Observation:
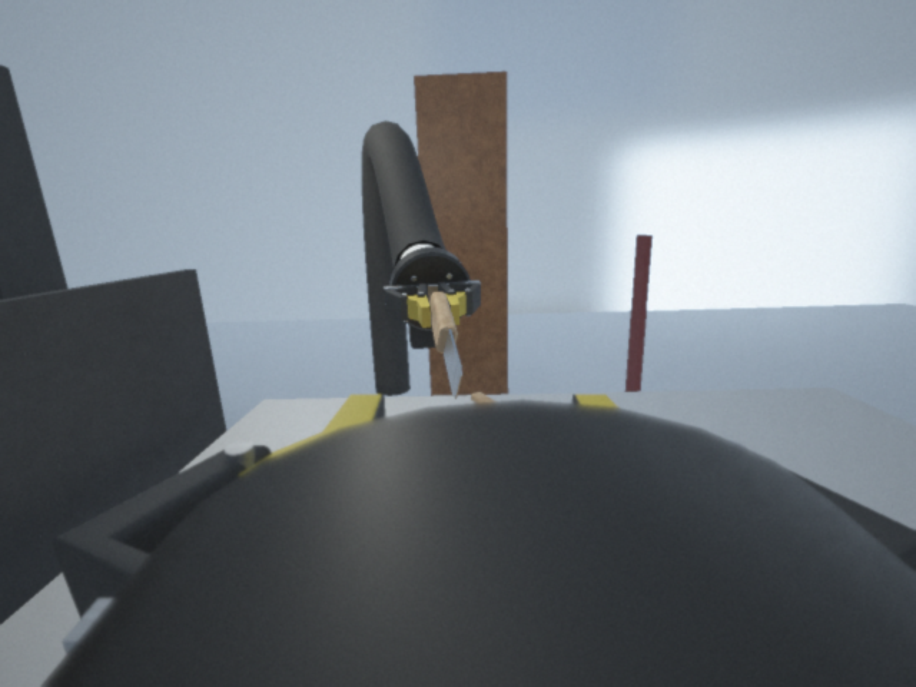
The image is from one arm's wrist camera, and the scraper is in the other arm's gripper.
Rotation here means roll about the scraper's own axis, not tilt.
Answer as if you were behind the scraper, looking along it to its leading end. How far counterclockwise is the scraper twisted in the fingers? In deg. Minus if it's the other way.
13
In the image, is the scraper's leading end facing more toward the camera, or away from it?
toward
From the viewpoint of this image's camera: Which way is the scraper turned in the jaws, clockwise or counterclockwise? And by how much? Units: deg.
clockwise, 13°
